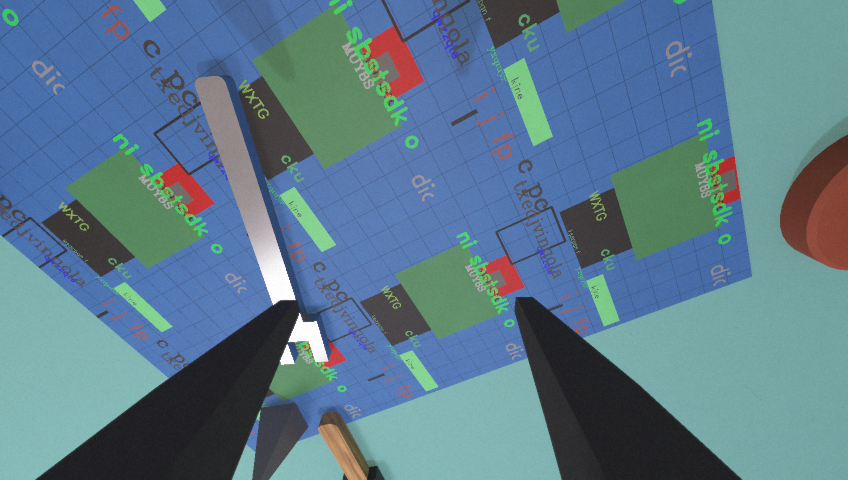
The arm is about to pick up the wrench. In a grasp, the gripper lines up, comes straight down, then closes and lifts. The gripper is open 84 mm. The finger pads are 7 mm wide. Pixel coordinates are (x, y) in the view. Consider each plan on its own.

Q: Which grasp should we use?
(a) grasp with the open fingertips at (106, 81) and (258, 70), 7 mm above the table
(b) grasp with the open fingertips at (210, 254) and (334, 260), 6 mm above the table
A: (b)
